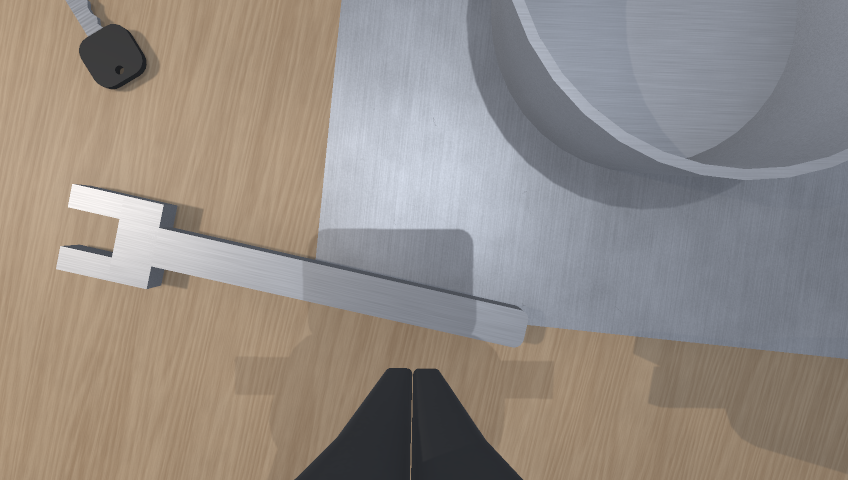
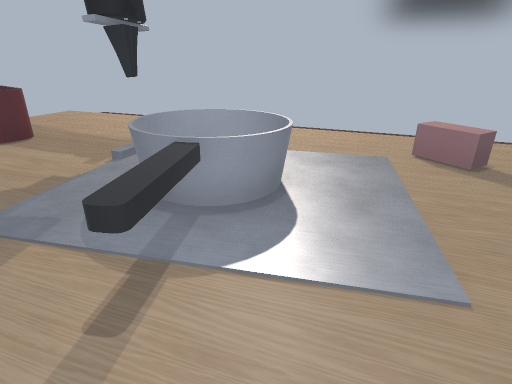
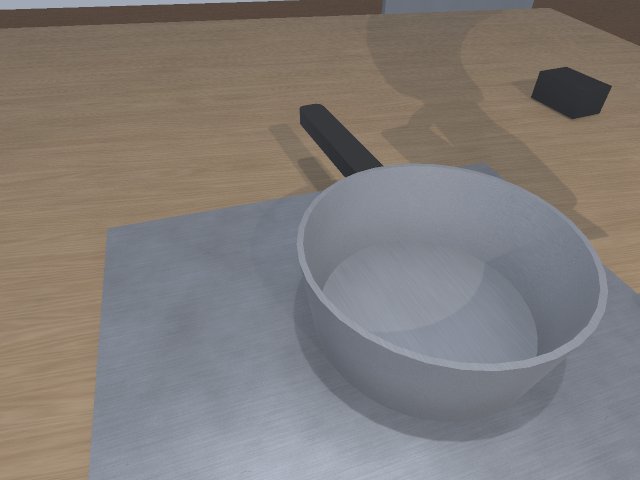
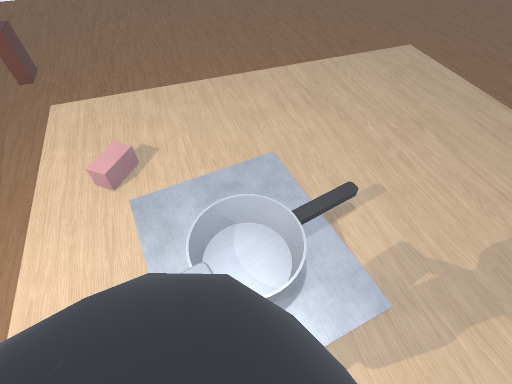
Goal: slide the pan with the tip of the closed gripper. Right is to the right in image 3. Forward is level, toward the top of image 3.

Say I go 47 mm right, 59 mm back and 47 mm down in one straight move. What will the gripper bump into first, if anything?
Nothing
